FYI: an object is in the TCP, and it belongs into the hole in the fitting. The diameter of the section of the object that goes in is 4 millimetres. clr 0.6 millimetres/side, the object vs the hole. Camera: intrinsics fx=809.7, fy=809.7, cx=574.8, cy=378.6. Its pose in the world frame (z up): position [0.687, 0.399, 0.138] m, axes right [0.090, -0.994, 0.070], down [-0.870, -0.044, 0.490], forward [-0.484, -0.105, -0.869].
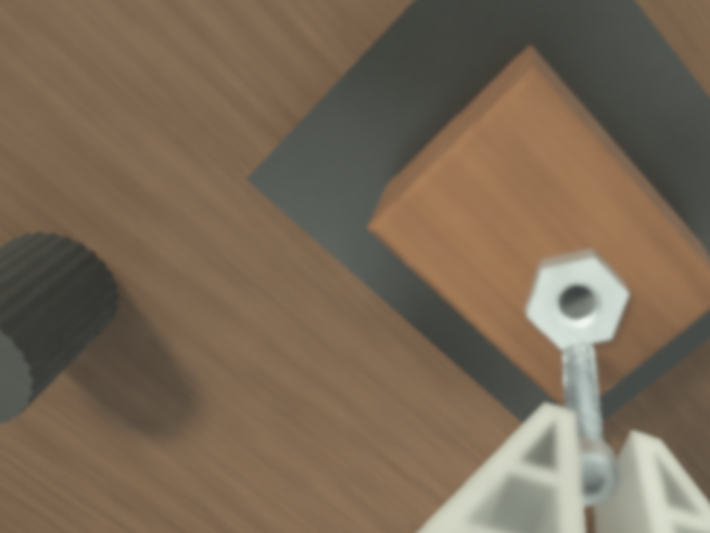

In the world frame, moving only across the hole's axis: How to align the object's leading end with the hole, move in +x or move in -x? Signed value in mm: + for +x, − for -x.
3.9
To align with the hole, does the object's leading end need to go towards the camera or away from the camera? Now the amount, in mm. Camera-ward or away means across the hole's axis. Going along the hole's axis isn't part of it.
Towards, 3.7 mm
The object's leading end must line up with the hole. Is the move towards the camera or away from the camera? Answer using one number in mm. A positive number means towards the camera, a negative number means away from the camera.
3.7
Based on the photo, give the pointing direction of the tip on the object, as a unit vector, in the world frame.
[-0.01, -0.04, -1.00]
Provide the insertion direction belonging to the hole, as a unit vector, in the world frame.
[0.00, 0.00, -1.00]
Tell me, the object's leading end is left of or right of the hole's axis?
Left
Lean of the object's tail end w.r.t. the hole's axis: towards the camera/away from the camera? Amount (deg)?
Towards, 1°
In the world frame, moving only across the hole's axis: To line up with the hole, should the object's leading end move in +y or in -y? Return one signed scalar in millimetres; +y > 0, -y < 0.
0.0
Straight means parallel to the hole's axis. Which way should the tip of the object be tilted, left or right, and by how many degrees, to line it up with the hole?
Left, 2 degrees
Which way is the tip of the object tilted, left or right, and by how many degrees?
Right, 2 degrees
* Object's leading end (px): [578, 353]
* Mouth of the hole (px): [577, 304]
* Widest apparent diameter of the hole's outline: 39 px
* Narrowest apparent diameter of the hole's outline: 35 px
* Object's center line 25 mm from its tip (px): [586, 465]
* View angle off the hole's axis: 25°
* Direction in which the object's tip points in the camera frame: [-0.03, -0.48, 0.88]
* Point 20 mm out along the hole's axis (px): [590, 379]
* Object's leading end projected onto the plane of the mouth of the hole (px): [575, 331]
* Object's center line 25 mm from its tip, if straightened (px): [596, 468]
